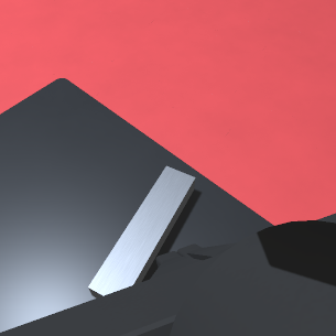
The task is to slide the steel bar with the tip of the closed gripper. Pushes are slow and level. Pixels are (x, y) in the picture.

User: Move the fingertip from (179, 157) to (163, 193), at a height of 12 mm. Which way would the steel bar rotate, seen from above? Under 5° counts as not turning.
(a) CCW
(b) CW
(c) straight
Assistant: c
